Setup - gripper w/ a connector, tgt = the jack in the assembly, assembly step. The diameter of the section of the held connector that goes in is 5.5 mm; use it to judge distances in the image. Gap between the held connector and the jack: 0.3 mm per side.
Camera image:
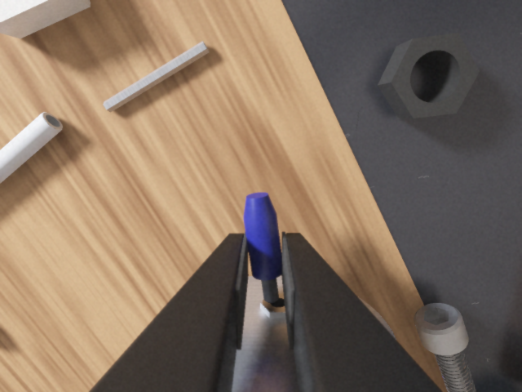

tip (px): (271, 299)
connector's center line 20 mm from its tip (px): (264, 248)
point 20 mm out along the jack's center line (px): (278, 250)
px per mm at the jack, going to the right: 2.8
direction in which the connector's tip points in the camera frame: [0.13, 0.96, 0.24]
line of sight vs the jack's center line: 57 degrees
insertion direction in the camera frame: [0.00, 0.97, 0.24]
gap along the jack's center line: 0.1 cm
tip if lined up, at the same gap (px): (278, 299)
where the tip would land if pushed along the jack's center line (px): (271, 302)
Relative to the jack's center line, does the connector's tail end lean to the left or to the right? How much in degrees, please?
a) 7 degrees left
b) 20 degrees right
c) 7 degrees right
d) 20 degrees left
a
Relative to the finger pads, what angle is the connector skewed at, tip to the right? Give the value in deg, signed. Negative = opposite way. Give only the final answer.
7
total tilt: 7 degrees
